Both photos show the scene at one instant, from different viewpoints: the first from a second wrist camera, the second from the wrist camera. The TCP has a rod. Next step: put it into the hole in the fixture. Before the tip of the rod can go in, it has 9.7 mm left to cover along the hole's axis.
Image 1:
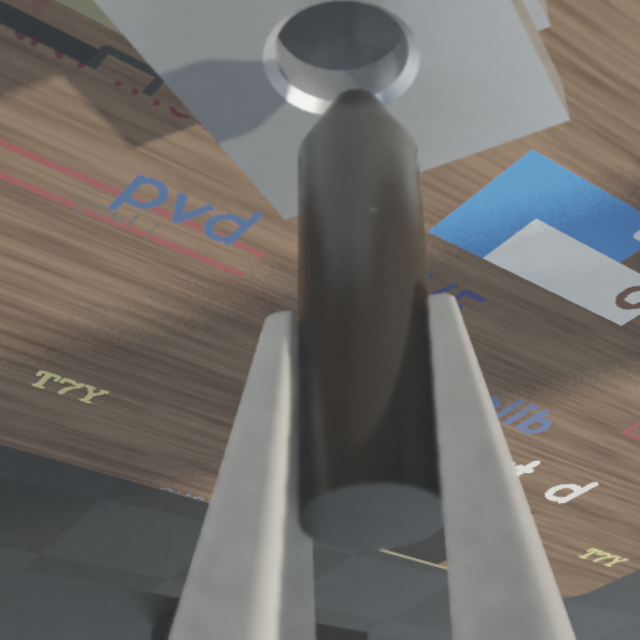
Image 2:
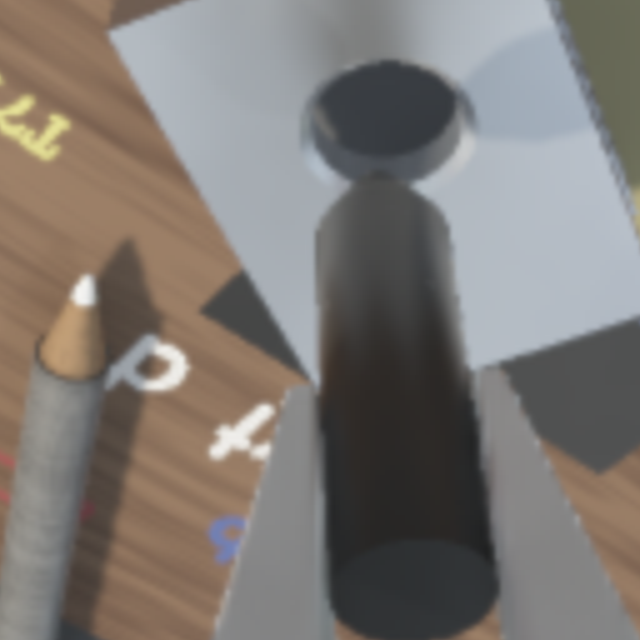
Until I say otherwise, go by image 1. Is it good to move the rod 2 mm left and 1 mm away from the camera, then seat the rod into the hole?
Yes. It's already straight, so go ahead.
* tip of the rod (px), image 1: (356, 105)
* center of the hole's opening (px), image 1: (342, 60)
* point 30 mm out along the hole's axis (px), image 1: (349, 238)
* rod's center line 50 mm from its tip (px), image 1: (371, 460)
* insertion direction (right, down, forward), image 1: [-0.07, -0.79, 0.60]
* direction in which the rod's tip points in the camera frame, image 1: [-0.07, -0.79, 0.61]
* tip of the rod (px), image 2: (378, 191)
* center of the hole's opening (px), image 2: (388, 132)
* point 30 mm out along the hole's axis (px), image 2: (403, 302)
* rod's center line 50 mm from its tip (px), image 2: (409, 538)
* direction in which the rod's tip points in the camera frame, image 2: [-0.09, -0.61, 0.79]
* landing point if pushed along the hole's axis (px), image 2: (374, 141)
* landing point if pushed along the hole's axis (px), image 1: (353, 52)
